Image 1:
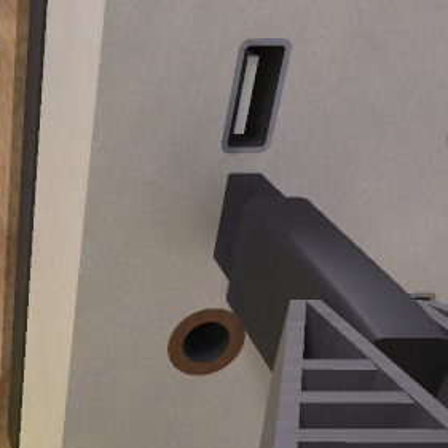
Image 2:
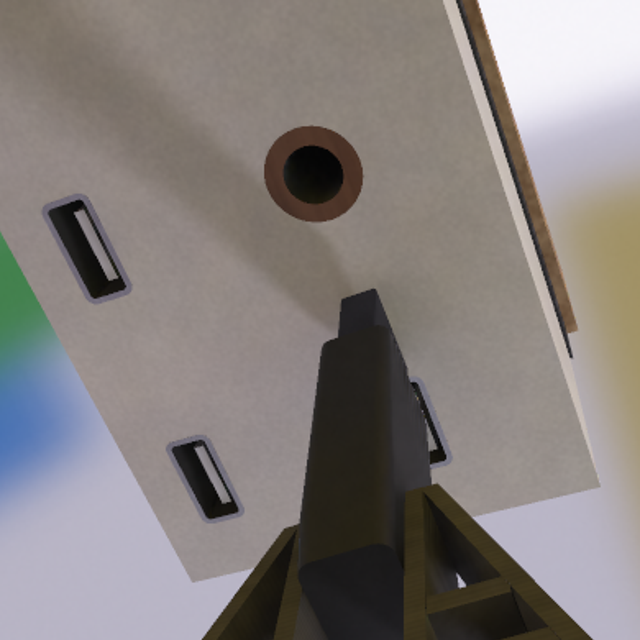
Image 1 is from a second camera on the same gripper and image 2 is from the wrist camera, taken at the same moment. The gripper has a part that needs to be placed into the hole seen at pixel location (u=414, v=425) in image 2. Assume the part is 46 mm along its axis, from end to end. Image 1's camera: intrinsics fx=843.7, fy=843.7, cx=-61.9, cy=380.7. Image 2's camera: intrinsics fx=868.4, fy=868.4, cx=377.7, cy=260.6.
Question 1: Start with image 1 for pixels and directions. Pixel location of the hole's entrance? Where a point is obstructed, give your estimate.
(255, 97)

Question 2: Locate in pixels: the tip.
(236, 216)

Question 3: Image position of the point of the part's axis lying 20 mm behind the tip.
(288, 280)

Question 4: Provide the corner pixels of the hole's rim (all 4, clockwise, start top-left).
(245, 45), (286, 44), (264, 146), (226, 147)

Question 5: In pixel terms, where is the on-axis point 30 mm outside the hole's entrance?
(376, 181)

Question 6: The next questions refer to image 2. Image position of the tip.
(374, 334)

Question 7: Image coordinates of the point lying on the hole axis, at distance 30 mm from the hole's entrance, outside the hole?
(399, 595)

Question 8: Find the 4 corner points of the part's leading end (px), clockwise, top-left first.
(340, 298), (375, 286), (408, 369), (374, 380)

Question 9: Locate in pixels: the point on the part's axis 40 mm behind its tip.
(373, 565)

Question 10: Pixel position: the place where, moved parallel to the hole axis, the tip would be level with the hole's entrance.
(376, 327)

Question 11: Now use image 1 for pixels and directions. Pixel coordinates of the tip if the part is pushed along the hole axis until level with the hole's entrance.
(231, 210)

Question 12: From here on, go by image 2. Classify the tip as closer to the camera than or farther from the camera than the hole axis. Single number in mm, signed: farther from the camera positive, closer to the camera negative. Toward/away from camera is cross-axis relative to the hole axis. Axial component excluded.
-13.5

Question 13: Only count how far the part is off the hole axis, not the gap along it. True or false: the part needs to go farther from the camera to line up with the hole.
True

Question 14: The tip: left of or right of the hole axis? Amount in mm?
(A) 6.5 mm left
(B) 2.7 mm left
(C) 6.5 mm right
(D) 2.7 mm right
A

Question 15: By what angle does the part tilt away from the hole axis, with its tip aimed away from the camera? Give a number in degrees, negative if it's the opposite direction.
1

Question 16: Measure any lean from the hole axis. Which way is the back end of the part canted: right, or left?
It's canted right.

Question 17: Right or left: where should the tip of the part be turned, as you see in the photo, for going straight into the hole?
right
